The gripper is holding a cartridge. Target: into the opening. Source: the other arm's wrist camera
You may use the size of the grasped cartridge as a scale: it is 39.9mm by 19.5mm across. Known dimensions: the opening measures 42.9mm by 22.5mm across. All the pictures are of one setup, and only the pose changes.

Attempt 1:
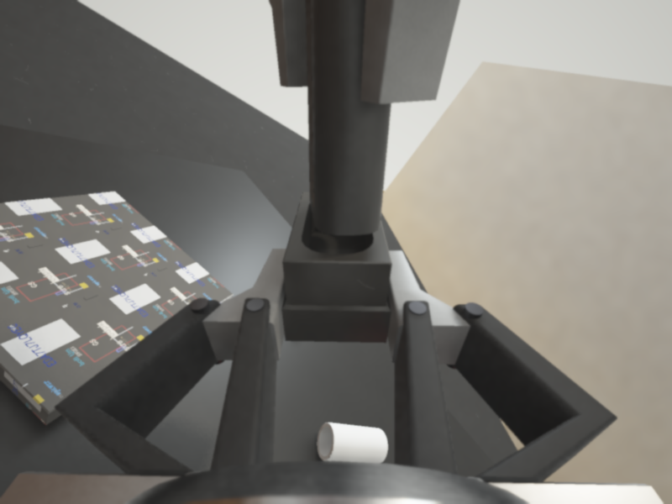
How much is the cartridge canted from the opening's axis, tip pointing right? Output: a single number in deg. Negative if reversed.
0
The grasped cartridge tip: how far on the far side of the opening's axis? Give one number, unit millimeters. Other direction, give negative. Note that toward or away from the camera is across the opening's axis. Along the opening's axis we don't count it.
-1.1
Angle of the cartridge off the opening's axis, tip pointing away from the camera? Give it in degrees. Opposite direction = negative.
-7
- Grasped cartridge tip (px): (341, 212)

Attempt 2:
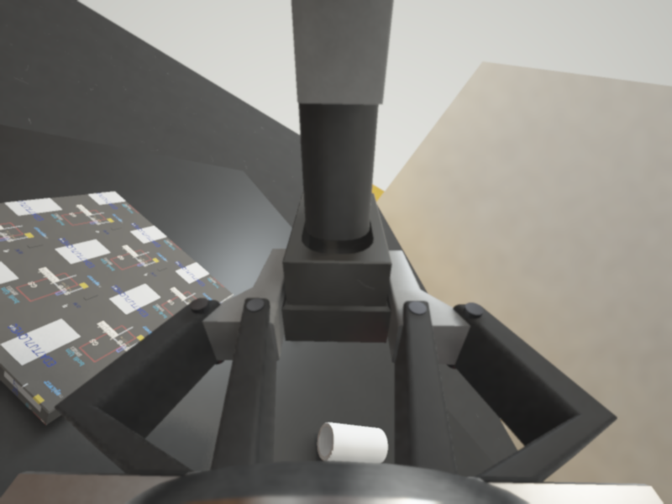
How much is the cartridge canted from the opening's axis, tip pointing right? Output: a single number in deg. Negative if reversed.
0
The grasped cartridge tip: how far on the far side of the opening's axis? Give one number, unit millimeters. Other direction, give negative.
0.4
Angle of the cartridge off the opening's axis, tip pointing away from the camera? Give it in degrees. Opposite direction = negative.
0
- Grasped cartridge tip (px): (337, 210)

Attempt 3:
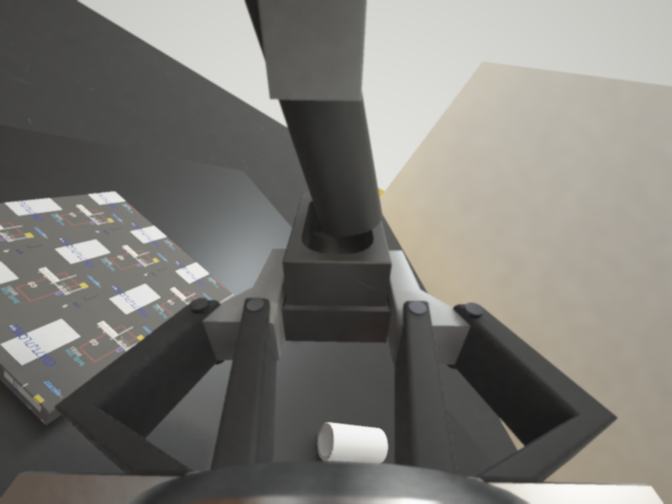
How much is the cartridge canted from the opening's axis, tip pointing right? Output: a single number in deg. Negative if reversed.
14
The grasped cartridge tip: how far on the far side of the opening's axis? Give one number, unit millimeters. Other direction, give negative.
3.9
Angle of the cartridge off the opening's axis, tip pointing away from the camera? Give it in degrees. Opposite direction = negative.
8
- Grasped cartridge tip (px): (350, 200)

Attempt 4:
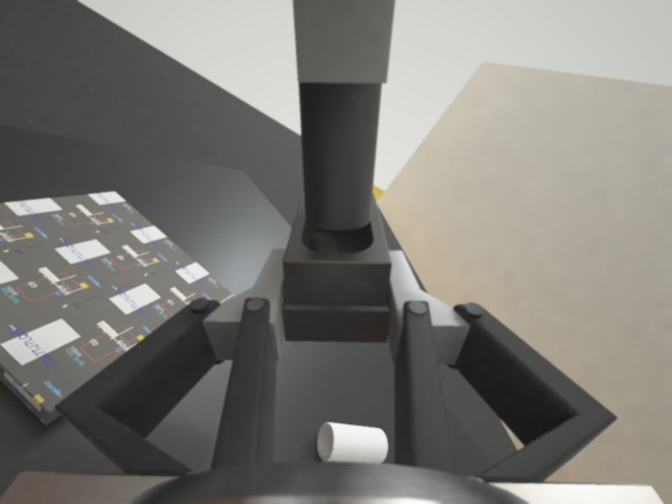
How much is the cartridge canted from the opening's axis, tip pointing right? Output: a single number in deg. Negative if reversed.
0
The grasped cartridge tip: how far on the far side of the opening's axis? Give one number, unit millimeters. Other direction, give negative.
0.0
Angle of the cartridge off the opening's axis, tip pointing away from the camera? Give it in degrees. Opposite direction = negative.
0
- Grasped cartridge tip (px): (338, 201)

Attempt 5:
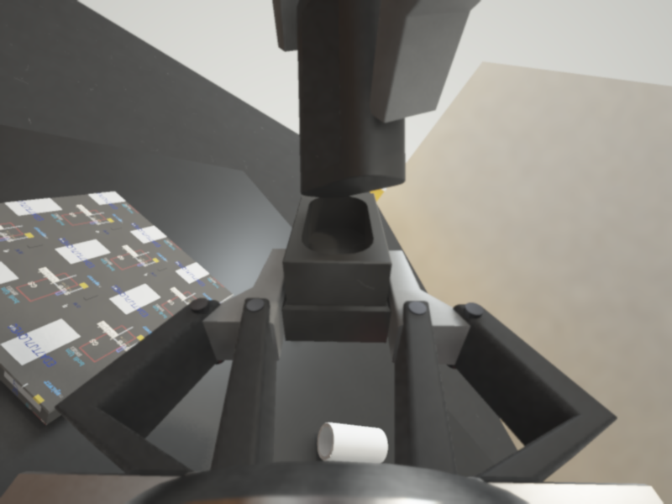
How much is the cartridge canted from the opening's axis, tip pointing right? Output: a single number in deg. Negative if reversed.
2
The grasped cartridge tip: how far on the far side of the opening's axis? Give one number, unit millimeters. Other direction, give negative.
-1.2
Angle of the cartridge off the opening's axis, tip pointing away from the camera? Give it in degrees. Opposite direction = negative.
-31
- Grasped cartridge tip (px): (347, 189)

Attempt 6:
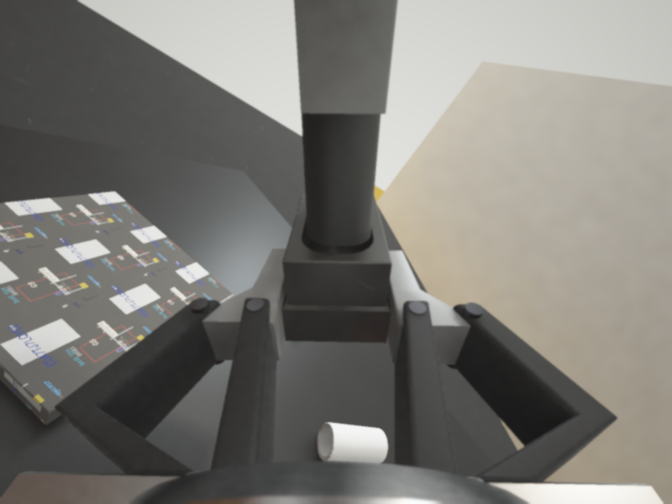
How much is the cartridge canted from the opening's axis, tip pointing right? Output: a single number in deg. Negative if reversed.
0
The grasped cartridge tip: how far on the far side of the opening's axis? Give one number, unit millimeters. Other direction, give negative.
-0.2
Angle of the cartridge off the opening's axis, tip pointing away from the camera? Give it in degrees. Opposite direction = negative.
0
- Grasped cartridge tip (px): (339, 215)
